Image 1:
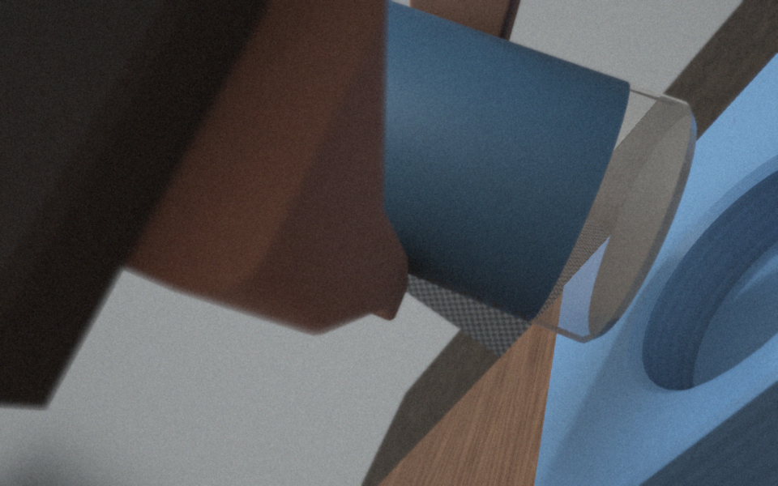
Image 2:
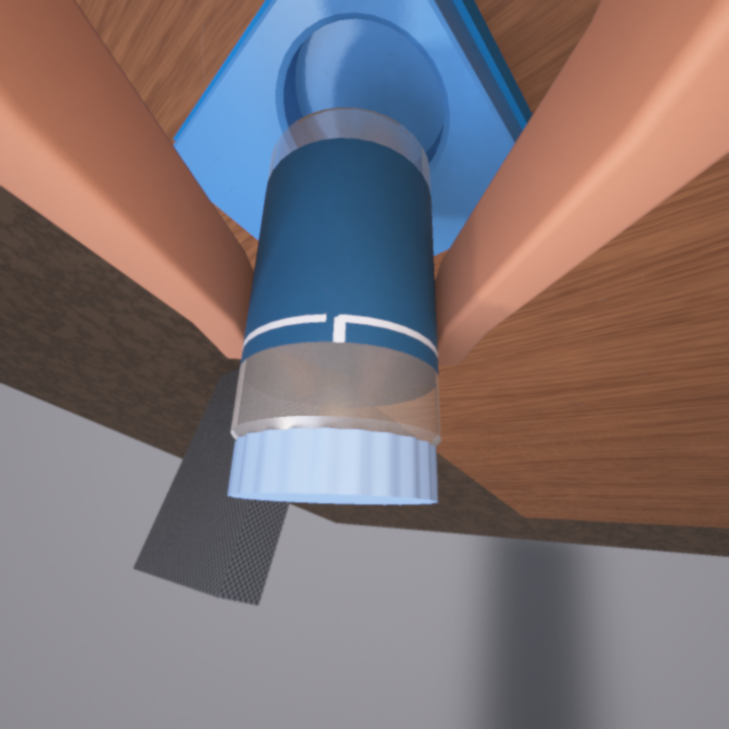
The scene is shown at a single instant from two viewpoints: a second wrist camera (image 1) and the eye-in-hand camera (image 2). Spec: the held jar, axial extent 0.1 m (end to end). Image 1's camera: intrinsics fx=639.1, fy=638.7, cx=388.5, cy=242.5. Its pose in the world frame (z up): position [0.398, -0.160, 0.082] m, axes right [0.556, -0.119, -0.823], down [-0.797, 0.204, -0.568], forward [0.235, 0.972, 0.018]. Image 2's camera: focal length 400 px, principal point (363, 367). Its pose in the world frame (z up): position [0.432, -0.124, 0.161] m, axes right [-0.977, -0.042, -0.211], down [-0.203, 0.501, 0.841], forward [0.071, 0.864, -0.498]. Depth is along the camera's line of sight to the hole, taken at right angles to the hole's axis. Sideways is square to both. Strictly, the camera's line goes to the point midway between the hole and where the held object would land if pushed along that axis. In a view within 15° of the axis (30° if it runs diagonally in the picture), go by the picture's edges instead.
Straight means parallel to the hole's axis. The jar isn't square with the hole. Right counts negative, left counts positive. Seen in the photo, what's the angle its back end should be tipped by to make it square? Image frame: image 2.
13.4°

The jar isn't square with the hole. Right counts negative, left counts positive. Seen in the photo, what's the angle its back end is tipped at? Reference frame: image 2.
-13.4°

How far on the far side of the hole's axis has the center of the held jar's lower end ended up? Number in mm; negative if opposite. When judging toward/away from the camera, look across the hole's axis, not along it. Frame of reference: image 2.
+8

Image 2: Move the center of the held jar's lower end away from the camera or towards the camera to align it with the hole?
towards

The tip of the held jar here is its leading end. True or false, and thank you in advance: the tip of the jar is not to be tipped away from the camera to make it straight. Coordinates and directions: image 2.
False

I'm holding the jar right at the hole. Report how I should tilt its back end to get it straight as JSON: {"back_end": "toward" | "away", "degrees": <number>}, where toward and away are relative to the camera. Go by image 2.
{"back_end": "toward", "degrees": 5.5}
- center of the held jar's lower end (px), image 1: (636, 228)
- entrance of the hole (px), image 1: (730, 263)
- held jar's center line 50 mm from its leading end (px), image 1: (405, 142)
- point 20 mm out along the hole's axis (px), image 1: (641, 202)
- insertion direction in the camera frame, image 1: [0.82, 0.57, -0.02]
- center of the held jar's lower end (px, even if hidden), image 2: (350, 178)
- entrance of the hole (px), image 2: (360, 124)
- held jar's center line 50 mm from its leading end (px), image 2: (343, 314)
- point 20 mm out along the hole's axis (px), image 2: (346, 160)
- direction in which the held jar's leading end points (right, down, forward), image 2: [0.03, -0.93, 0.36]
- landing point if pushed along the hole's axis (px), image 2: (360, 150)
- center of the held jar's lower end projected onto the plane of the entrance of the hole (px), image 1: (701, 272)
